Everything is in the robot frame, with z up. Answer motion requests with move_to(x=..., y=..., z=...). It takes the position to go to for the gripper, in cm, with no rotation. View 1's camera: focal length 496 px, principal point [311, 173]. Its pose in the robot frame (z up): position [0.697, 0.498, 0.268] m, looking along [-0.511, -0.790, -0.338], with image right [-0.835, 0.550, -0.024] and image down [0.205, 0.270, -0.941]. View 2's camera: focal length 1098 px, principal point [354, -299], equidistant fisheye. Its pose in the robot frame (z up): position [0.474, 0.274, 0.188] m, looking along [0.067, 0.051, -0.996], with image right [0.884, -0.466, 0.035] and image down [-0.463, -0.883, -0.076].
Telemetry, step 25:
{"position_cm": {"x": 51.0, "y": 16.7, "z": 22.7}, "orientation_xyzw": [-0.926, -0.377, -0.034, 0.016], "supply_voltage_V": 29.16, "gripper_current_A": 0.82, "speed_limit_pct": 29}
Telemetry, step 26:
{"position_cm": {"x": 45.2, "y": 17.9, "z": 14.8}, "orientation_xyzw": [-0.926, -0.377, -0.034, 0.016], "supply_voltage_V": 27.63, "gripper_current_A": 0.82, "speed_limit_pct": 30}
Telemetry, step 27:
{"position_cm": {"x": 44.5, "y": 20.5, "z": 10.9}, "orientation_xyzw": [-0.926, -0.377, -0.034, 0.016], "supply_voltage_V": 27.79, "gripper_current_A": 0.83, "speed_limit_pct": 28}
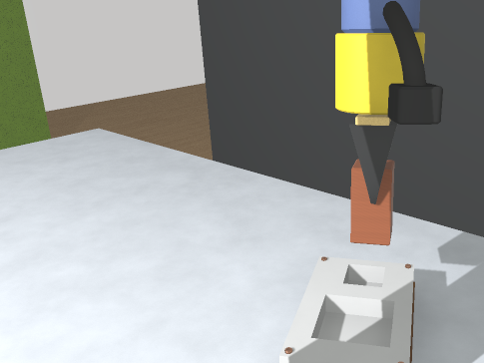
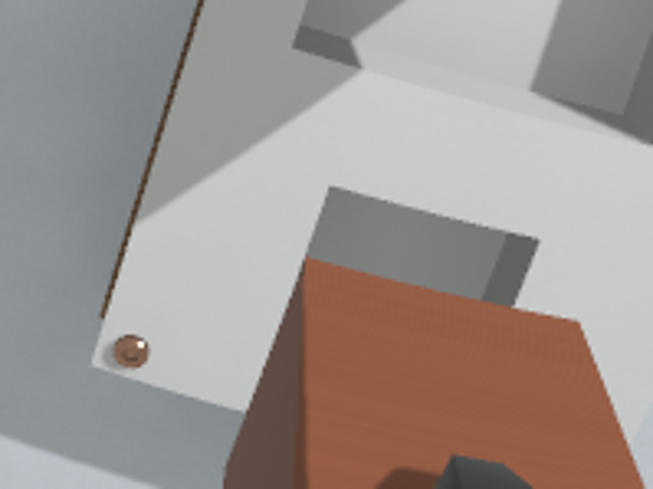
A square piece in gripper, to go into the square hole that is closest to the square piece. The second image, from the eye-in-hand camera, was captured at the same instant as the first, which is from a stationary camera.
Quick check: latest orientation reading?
[-0.926, -0.377, -0.034, 0.016]
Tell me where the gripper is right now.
{"x": 44.5, "y": 20.5, "z": 10.9}
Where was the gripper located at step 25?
{"x": 51.0, "y": 16.7, "z": 22.7}
